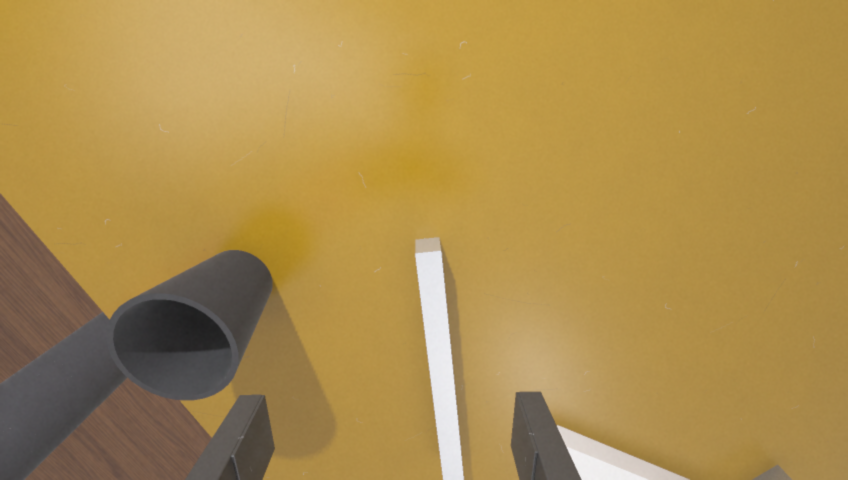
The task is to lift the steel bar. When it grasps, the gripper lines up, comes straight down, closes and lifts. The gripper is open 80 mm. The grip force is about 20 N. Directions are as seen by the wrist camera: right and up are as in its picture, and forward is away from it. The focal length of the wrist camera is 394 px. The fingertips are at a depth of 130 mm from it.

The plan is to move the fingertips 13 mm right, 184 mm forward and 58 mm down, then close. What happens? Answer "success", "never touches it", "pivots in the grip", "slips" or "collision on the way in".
success

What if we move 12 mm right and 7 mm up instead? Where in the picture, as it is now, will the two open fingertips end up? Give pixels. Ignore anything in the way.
(308, 400) and (550, 397)
